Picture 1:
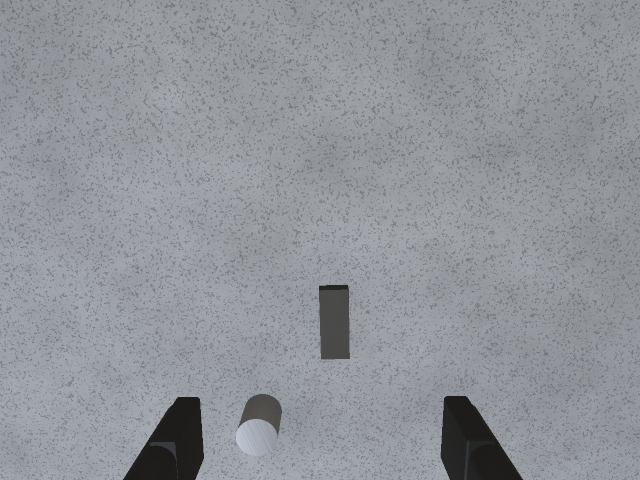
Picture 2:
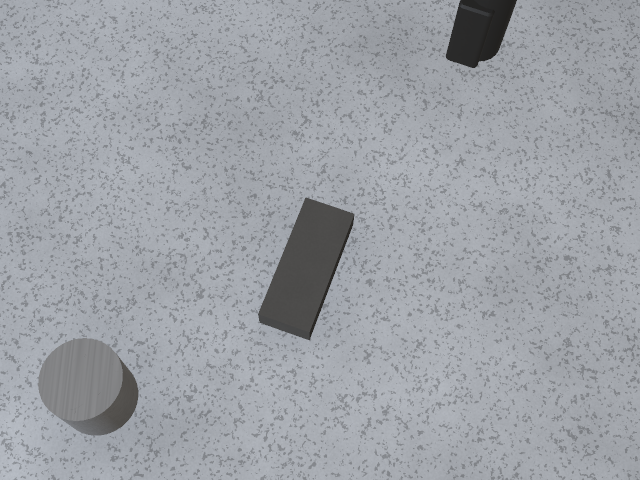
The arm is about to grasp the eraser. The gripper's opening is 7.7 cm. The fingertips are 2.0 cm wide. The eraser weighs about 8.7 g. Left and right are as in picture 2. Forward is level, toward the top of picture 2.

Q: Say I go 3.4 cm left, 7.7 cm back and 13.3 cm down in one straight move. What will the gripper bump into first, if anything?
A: The steel cylinder
